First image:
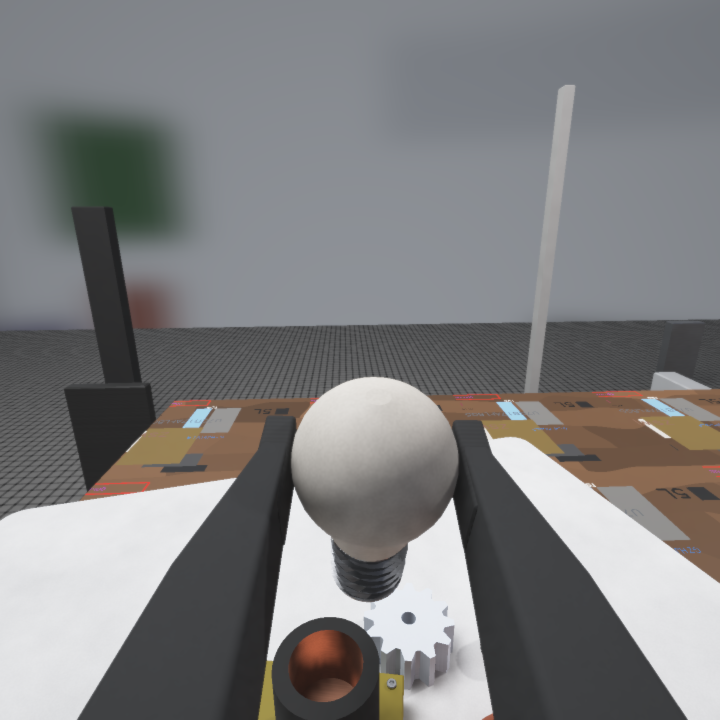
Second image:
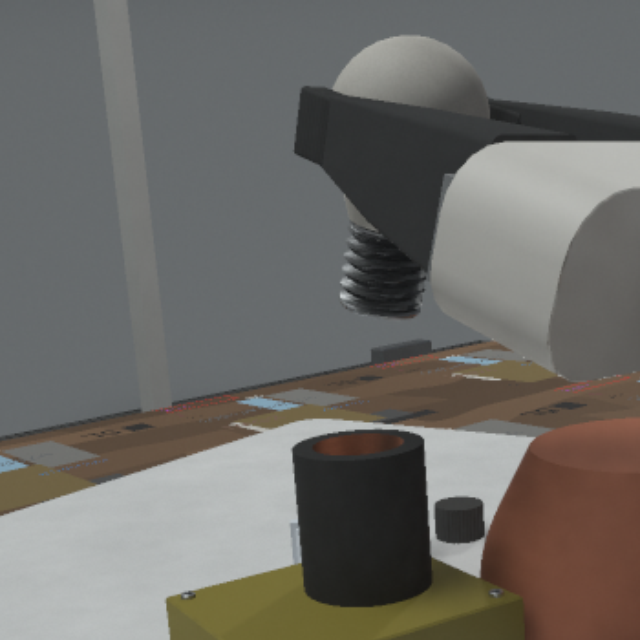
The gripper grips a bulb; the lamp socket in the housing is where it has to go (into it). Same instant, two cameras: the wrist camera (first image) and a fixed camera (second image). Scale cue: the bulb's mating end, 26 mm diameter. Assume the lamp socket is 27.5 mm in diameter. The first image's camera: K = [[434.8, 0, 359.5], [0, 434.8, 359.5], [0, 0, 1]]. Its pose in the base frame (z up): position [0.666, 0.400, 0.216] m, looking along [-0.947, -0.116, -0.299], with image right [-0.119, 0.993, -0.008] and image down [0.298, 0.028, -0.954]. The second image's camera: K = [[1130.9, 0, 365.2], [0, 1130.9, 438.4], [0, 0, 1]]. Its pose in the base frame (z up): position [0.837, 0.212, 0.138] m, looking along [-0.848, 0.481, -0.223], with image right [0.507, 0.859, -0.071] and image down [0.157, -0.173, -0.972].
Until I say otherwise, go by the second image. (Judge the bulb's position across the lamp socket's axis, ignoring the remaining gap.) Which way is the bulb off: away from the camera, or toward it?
away

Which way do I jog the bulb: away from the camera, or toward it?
toward

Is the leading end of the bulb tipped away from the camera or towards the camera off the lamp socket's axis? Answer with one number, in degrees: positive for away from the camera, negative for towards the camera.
13

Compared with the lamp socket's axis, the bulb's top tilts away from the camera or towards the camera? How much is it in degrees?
Towards, 13°

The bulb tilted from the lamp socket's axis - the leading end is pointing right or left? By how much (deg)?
Left, 12°

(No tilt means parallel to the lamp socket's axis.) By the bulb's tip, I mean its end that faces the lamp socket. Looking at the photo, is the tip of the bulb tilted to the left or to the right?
To the left.
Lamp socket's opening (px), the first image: (326,663)
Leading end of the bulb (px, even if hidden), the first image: (367,566)
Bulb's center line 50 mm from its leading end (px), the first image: (373,471)
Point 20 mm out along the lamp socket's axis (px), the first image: (324,621)
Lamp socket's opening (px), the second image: (357,444)
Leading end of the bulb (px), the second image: (379,306)
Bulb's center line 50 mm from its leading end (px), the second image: (405,139)
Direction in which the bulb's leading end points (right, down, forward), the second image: [-0.14, 0.89, 0.43]
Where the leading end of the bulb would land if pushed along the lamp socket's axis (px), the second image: (388,432)
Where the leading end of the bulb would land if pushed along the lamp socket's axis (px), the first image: (367,650)
